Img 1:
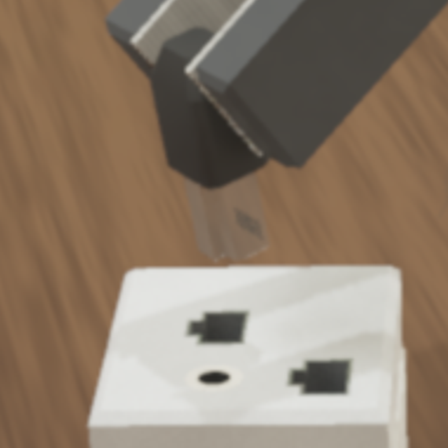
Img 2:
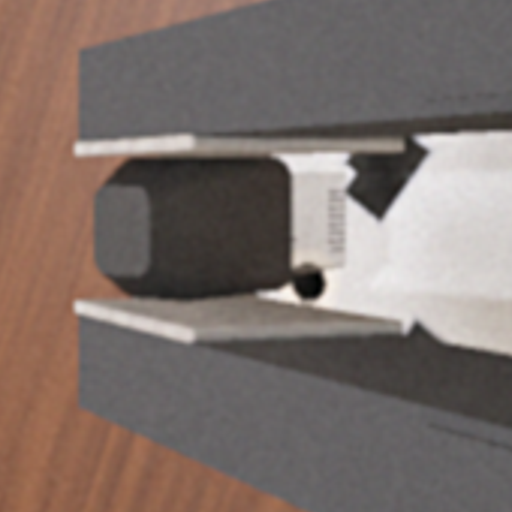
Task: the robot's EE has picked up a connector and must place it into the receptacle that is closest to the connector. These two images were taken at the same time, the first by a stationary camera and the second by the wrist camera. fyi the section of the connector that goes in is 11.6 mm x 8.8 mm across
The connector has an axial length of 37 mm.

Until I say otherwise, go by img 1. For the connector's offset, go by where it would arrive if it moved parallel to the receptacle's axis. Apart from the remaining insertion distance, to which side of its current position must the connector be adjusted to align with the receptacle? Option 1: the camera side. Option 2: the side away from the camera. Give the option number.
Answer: 2
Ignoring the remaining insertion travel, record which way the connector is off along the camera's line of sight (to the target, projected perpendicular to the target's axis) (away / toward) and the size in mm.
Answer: Toward, 5.2 mm
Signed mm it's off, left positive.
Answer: -2.5 mm
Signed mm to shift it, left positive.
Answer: 2.5 mm
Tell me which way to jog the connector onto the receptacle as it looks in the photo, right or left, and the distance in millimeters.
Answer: Left, 2.5 millimeters
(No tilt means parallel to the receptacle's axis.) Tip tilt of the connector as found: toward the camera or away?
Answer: As found, the tip is tilted 5.1° away from the camera.
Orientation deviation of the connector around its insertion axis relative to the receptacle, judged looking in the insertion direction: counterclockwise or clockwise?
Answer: counterclockwise
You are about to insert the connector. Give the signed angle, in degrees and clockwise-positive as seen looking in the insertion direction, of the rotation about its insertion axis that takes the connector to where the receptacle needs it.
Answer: +36.8°
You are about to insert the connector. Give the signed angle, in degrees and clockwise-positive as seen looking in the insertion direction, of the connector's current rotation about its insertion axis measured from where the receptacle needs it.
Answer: -36.8°
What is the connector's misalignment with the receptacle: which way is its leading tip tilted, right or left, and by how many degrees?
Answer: Right, 7.6 degrees
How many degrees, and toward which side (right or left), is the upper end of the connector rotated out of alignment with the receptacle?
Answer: 7.6° to the left
